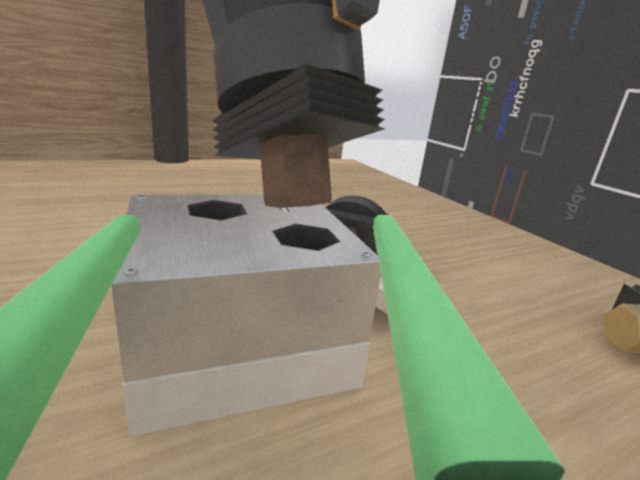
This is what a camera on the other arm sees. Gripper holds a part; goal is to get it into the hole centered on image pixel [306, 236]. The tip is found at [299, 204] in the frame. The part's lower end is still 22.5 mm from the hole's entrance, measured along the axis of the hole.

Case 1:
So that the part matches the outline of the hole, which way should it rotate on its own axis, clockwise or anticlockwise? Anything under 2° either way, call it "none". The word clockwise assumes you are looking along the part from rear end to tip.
Clockwise
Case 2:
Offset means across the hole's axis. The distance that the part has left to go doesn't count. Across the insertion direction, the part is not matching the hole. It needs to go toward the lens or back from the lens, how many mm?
Back from the lens, 24.2 mm.
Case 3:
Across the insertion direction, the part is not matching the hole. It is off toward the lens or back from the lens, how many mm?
Toward the lens, 24.2 mm.
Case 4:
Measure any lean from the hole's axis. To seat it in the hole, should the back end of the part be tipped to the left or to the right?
right
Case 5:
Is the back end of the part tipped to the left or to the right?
left
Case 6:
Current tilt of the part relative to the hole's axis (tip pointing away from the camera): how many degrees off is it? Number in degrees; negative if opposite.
-23
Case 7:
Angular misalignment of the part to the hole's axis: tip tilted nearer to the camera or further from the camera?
Nearer
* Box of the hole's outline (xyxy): [275, 224, 336, 249]
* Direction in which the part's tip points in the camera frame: [0.08, 1.00, 0.00]
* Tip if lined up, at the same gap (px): [310, 187]
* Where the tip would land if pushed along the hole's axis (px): [294, 259]
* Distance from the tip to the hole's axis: 24.5 mm
